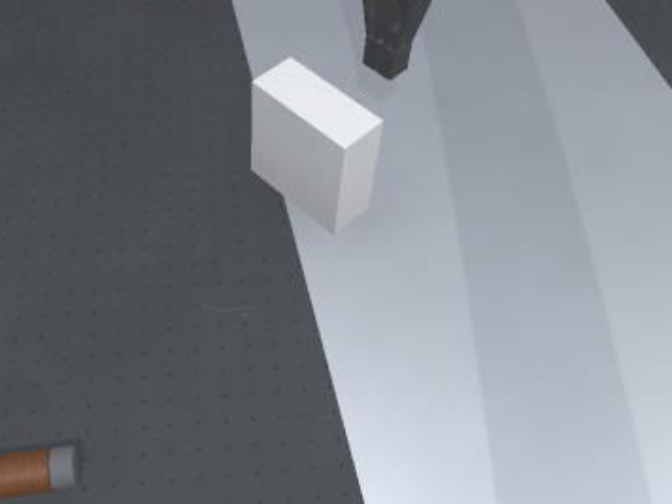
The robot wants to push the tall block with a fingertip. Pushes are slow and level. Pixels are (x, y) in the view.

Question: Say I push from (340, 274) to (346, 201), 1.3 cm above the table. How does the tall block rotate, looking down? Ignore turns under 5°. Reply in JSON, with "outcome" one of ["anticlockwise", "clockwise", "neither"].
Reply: {"outcome": "anticlockwise"}
